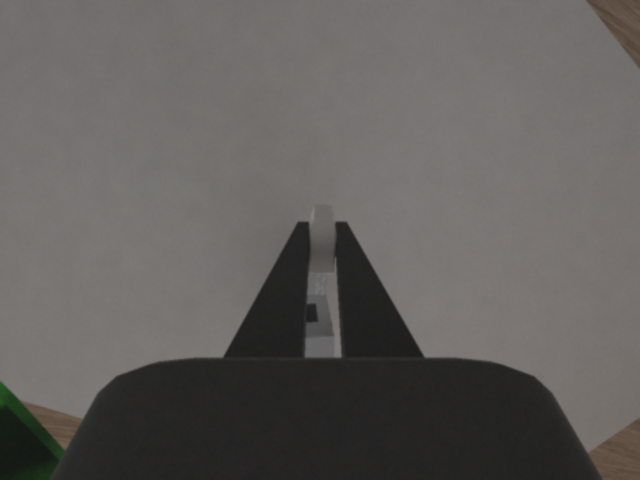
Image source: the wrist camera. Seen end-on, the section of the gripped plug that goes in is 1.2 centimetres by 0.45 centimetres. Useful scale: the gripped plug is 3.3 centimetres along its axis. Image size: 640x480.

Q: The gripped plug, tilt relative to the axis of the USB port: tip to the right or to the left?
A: left
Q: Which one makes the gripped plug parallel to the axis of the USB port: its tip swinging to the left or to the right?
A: right
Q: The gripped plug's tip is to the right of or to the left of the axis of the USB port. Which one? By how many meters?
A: right, 0.0039 m
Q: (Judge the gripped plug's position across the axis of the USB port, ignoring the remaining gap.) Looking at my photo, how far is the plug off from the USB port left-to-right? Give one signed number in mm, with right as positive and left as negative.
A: +3.9 mm
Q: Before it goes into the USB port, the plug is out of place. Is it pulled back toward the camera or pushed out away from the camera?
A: Pushed out
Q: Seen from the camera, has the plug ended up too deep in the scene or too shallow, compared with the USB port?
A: Too deep
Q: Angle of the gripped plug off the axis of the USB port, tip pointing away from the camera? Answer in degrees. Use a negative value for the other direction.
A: 0
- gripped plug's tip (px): [320, 286]
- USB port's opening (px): [311, 312]
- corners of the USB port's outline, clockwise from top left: [304, 304], [315, 303], [318, 321], [306, 322]
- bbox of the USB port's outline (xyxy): [304, 303, 318, 322]
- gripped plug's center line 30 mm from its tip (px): [323, 219]
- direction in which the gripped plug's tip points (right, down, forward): [-0.04, 0.90, 0.44]
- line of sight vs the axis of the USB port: 52°
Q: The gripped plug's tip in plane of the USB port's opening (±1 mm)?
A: no
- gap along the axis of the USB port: 0.0117 m
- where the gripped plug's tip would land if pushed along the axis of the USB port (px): [320, 309]
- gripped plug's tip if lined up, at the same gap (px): [310, 289]
